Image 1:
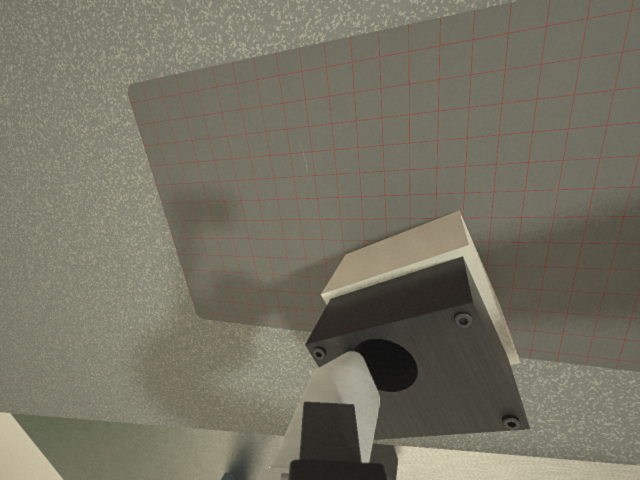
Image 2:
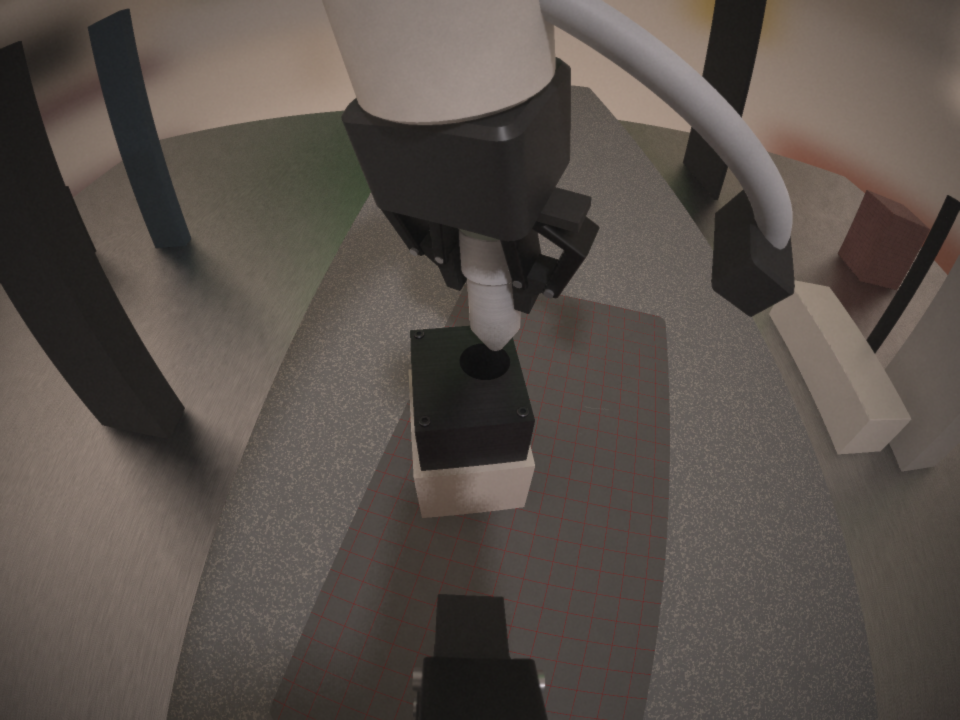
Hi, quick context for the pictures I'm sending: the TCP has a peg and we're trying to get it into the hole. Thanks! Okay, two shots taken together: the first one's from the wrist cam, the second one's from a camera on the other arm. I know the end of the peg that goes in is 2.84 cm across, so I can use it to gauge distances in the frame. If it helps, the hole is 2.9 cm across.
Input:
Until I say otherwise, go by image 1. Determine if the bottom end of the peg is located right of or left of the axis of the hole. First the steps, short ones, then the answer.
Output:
Leading end at x=354, y=358, hole at x=383, y=366
Gap along the axis ≈ 1.6 mm
Pushed straight in, it lands at x=355, y=356
Its miss has a component of 29.8 px left
Scale that way ≈ 2.35 px/mm
Offset = 29.8 / 2.35 = 12.7 mm
So: left

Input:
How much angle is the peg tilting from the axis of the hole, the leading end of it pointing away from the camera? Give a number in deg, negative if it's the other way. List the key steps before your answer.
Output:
If it were straight, the peg would be seen about 45° from end-on
It's seen about 49° from end-on
Its tail end leans 49 - 45 = 4° away from the camera, so its leading end points towards the camera
So: -4
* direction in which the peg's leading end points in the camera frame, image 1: [0.31, -0.43, 0.84]
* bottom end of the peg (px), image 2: x=495, y=345
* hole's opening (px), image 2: x=484, y=360
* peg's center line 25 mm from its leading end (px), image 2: x=495, y=312
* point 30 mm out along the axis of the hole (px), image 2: x=486, y=321
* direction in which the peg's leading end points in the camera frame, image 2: [0.05, 0.71, 0.70]
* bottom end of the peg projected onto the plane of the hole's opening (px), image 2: x=495, y=347
